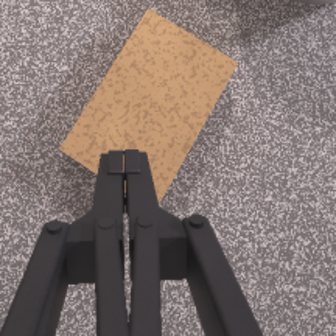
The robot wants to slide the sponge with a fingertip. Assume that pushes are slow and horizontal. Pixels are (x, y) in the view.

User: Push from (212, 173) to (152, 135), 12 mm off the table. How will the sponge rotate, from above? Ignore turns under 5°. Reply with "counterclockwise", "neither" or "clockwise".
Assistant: clockwise
